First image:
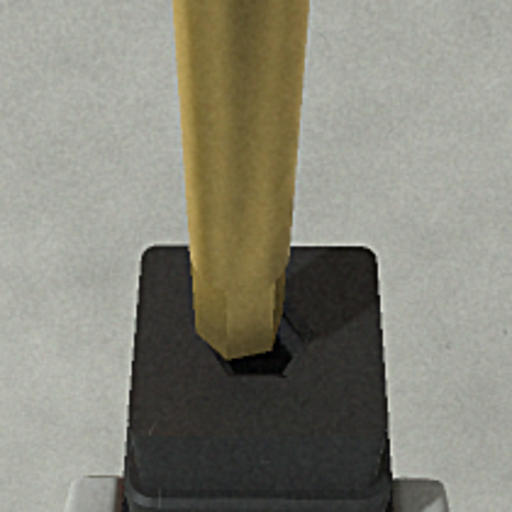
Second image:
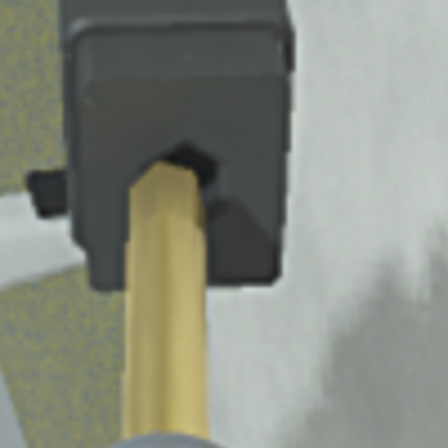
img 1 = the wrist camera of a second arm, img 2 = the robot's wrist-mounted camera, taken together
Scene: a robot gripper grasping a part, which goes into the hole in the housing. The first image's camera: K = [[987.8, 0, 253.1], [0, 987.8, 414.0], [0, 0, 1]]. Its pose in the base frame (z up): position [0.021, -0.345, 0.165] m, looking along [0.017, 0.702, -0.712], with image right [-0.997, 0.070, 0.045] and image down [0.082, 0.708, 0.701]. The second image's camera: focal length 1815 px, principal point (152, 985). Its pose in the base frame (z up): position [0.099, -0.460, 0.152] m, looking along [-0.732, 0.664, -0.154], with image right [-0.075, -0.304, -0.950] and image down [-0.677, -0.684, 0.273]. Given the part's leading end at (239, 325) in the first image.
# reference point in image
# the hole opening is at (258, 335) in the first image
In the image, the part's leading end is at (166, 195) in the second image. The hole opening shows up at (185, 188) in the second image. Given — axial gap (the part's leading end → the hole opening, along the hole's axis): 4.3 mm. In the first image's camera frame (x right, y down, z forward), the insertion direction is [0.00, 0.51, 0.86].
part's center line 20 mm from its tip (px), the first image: (240, 153)
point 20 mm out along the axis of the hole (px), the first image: (259, 163)
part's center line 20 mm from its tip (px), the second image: (166, 309)
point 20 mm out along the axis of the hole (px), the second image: (201, 296)
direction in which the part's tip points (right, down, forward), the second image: [0.01, -0.78, 0.63]
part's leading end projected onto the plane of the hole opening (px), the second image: (164, 173)
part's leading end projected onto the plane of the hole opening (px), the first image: (240, 355)
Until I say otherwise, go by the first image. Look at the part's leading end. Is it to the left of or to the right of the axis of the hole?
left
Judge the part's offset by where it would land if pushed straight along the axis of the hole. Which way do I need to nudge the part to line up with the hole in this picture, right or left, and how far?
Right, 1.6 mm
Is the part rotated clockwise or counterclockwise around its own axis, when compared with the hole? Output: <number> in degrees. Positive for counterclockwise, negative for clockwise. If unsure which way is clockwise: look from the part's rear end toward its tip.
+15
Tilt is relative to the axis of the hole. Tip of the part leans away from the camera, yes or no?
Yes
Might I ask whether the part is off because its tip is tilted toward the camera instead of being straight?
No
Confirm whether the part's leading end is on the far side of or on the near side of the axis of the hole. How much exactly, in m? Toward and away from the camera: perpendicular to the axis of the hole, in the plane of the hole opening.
0.0021 m to the near side
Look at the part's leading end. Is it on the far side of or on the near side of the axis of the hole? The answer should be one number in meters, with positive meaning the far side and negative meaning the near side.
-0.0021
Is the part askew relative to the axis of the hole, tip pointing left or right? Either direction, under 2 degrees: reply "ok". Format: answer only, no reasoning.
ok
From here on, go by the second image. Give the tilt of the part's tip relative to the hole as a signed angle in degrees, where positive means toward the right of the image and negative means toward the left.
+4°
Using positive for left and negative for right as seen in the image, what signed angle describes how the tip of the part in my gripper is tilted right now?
-4°
